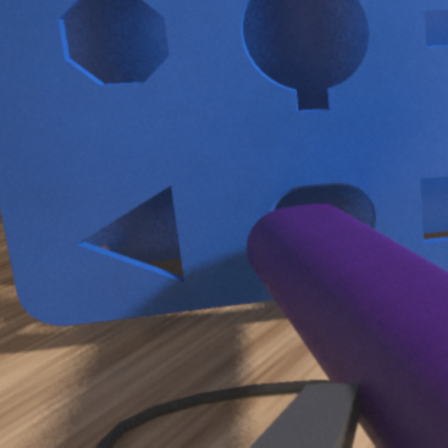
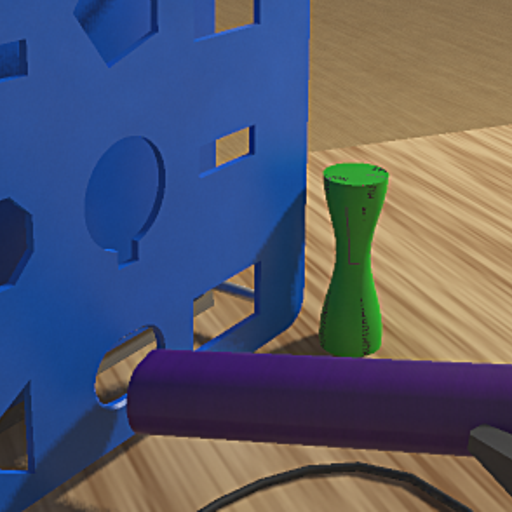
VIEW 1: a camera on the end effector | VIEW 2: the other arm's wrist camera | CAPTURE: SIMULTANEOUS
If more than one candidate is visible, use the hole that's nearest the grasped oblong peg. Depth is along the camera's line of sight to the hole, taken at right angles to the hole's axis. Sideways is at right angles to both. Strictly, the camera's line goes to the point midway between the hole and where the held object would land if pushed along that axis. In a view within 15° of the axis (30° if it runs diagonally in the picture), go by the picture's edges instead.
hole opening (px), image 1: (322, 220)
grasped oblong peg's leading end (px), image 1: (301, 241)
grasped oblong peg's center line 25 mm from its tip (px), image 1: (324, 262)
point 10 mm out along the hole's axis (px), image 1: (320, 232)
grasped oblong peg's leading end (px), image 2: (147, 390)
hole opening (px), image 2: (131, 366)
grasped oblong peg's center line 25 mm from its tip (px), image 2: (227, 395)
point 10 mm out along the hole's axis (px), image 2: (156, 376)
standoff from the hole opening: 11 mm
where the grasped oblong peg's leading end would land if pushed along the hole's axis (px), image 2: (119, 378)
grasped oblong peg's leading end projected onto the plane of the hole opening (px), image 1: (304, 227)
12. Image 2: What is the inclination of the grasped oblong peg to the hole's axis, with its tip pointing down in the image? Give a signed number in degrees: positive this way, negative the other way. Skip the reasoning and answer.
+17
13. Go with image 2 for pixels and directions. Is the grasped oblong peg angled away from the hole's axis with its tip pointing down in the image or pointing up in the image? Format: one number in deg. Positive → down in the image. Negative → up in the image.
+17
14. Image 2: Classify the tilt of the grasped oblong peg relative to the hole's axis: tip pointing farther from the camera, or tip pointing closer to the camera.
closer
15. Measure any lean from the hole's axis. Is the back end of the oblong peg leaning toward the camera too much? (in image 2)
No
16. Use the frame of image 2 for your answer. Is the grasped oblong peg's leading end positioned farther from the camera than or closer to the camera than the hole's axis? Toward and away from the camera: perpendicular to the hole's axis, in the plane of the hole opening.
closer
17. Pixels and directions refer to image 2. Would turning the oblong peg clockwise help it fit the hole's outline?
No.
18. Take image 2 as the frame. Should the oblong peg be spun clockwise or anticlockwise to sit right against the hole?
anticlockwise
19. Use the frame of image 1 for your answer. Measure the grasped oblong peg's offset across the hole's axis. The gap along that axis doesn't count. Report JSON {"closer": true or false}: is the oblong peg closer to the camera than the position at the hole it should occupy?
{"closer": false}
